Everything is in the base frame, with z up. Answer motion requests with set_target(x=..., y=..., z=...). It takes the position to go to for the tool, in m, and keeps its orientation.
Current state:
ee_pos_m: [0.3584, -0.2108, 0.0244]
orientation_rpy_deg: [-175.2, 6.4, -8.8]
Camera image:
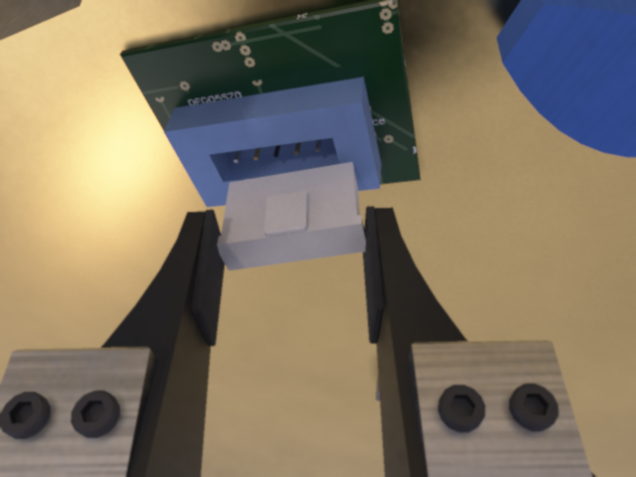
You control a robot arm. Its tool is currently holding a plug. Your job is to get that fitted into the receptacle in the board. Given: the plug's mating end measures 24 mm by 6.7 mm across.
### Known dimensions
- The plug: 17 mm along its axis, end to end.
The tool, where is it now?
[0.3584, -0.2108, 0.0244]

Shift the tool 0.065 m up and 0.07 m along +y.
set_target(x=0.3584, y=-0.1408, z=0.0894)

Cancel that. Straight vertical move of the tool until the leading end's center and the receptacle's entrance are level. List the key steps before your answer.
Now at [0.3584, -0.2108, 0.0244]
Move by [0.0000, 0.0000, -0.0022]
x: 0.3584 + 0.0000 = 0.3584
y: -0.2108 + 0.0000 = -0.2108
z: 0.0244 - 0.0022 = 0.0222
Final answer: set_target(x=0.3584, y=-0.2108, z=0.0222)
